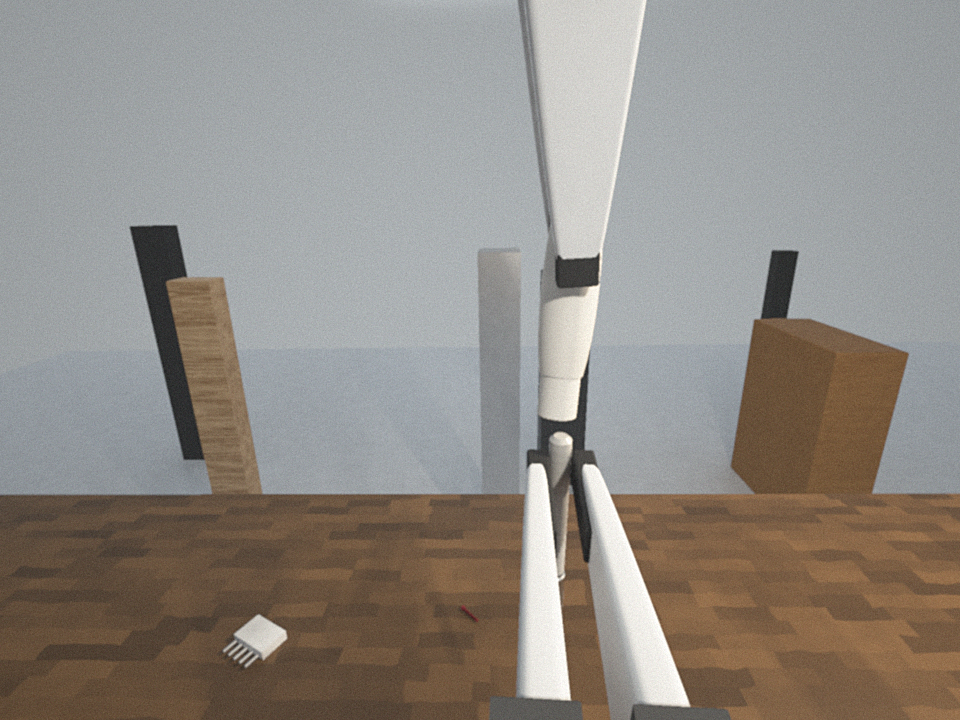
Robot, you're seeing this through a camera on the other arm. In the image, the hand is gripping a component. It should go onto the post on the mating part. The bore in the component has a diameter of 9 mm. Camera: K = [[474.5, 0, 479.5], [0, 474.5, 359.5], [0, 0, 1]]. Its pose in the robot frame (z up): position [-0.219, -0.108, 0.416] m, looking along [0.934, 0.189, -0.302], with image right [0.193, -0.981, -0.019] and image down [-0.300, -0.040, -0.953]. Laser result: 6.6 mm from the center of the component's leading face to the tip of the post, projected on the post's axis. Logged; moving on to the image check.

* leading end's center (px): (556, 414)
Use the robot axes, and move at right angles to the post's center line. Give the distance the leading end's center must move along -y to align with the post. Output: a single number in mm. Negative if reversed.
+2
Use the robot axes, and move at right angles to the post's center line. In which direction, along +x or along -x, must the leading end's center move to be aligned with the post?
-x
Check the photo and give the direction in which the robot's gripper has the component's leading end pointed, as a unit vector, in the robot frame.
[-0.12, 0.07, -0.99]
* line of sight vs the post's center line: 60.9°
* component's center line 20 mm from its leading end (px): (561, 363)
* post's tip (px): (561, 435)
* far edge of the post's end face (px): (561, 432)
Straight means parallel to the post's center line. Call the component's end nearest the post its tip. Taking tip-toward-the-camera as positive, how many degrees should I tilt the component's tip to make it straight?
-9.6 degrees
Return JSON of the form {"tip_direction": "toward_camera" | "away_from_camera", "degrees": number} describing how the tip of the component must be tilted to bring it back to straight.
{"tip_direction": "away_from_camera", "degrees": 9.6}
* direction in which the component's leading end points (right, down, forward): [-0.07, 0.98, 0.20]
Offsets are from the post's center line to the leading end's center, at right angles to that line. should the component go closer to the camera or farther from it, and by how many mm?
closer to the camera, 4 mm
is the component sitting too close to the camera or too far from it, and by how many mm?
too far from the camera, 4 mm
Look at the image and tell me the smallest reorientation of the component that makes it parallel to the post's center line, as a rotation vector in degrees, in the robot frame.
[-3, -10, 0]
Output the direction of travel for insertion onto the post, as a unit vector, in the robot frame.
[0.05, 0.02, -1.00]
